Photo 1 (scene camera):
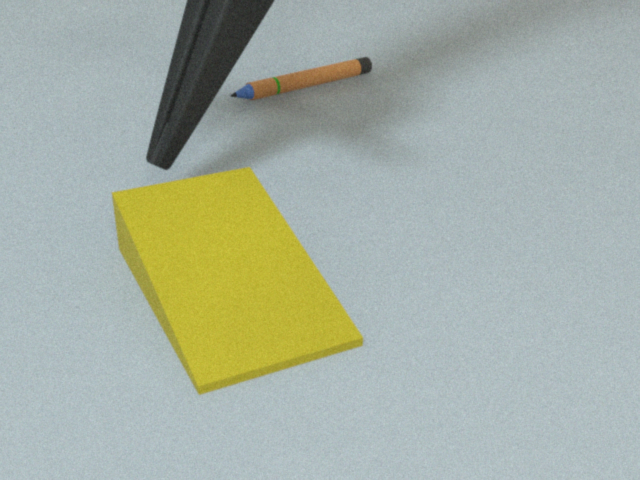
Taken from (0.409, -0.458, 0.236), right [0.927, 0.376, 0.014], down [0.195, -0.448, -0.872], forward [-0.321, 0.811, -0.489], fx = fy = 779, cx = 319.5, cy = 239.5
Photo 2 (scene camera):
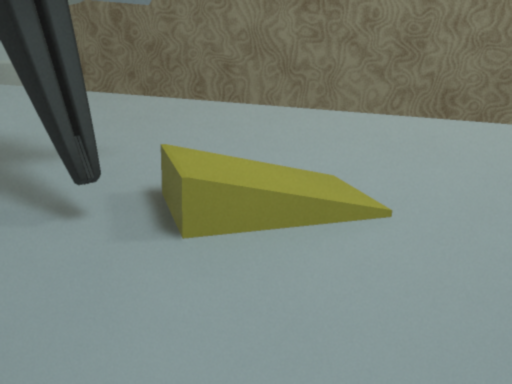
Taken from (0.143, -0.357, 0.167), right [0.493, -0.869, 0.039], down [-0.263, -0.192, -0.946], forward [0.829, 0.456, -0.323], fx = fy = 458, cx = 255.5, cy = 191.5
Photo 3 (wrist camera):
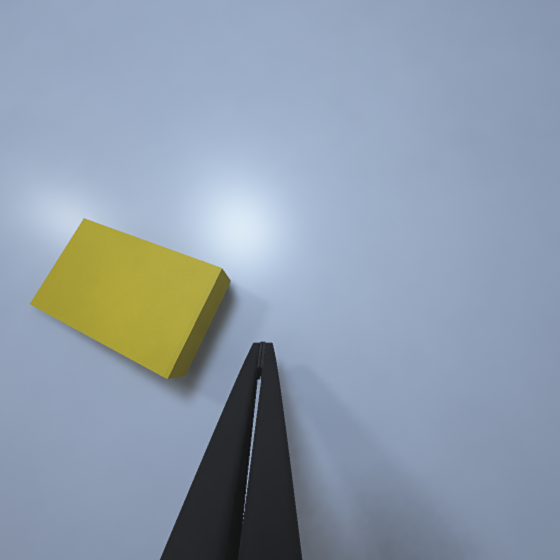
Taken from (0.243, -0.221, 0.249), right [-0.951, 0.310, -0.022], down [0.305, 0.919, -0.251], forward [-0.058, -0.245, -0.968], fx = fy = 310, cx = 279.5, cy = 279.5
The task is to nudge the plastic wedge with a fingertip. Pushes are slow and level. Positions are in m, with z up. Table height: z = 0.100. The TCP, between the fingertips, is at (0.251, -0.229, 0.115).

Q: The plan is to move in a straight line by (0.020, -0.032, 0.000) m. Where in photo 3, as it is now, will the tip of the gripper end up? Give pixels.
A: (199, 291)

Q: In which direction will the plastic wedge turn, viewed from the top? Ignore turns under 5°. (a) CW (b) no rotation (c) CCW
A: c

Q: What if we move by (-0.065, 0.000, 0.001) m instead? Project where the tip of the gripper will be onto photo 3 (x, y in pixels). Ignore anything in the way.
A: (406, 299)

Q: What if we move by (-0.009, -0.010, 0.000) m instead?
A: (276, 317)
